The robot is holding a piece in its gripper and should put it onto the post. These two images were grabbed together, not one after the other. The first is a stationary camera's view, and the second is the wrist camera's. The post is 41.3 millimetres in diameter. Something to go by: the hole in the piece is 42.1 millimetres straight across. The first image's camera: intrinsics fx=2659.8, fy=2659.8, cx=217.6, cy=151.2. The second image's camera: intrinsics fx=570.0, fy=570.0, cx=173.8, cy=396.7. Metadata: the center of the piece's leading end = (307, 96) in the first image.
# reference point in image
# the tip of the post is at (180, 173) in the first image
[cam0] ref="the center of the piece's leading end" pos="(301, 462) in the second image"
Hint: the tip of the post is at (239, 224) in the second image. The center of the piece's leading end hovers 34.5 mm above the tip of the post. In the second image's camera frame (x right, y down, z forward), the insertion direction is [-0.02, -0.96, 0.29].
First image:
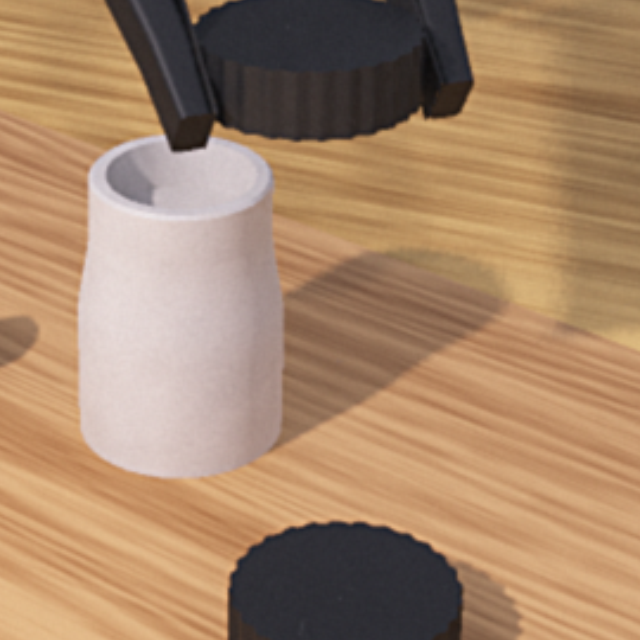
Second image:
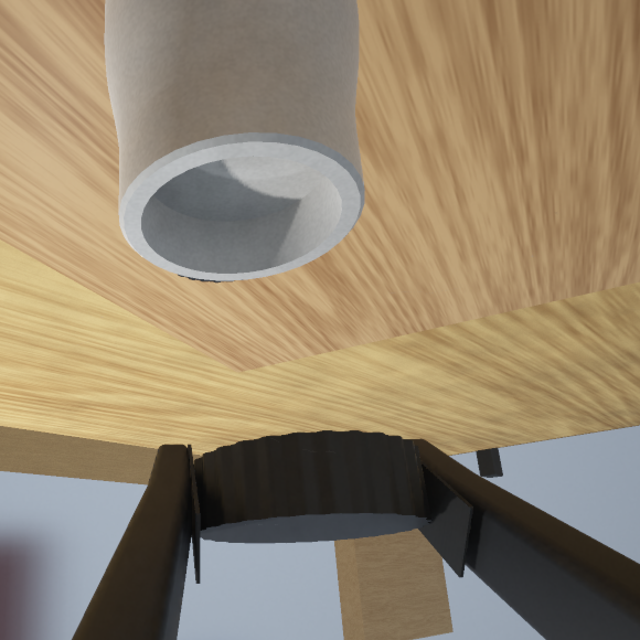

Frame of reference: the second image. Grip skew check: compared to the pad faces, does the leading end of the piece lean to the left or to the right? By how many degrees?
0°
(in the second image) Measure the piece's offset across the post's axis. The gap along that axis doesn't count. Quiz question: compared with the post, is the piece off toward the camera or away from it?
Away from it
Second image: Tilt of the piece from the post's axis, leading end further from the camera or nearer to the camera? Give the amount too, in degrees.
3° further
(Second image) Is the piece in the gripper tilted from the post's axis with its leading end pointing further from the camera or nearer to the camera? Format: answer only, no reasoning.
further
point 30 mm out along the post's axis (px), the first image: (180, 51)
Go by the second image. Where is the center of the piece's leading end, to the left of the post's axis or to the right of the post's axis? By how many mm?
8 mm right
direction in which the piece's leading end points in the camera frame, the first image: [0.00, 0.92, 0.40]
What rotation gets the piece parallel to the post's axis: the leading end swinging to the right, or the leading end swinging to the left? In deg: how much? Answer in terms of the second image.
1° right
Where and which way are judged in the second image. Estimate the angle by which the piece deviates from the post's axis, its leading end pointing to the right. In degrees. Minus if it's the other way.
-1
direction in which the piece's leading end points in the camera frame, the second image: [-0.03, -0.94, 0.35]
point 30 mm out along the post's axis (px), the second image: (250, 391)
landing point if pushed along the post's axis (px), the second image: (288, 317)
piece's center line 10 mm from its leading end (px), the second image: (306, 508)
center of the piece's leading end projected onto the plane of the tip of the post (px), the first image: (304, 243)
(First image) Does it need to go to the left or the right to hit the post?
left
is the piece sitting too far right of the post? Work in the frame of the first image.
yes
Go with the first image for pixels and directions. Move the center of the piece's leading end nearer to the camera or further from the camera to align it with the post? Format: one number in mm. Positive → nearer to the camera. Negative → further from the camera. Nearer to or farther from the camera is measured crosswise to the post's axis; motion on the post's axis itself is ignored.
-32
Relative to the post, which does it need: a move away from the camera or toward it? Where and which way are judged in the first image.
away
